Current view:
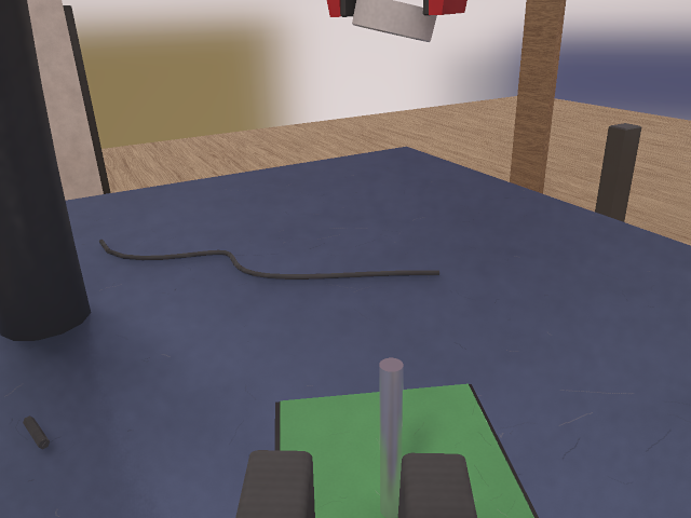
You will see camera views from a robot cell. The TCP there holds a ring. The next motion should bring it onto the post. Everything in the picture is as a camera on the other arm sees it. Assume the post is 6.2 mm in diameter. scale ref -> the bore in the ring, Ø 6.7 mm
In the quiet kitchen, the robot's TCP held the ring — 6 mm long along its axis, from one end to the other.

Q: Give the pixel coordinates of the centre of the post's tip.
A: [391, 364]

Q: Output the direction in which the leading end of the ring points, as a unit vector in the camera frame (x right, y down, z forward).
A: [-0.20, 0.90, 0.38]

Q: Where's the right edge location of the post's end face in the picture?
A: [403, 364]

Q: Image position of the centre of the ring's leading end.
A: [391, 33]

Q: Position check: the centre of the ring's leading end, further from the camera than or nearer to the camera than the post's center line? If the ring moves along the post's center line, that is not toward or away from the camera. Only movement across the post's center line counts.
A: Nearer

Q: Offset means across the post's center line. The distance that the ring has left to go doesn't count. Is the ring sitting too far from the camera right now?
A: No

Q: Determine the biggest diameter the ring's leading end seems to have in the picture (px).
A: 80 px

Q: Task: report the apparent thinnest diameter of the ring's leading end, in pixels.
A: 1 px

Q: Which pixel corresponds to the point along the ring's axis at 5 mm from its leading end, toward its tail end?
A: [397, 6]

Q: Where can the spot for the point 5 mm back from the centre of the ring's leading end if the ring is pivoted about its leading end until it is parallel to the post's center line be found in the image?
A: [391, 6]

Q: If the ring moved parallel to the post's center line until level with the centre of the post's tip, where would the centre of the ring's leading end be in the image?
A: [390, 366]

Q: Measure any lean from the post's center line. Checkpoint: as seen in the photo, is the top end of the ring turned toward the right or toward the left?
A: right

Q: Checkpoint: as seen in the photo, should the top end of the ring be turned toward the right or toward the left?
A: left

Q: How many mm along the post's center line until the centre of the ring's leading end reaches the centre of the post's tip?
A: 79.6 mm

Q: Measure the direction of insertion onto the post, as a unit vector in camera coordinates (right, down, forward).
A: [0.03, 0.91, 0.41]
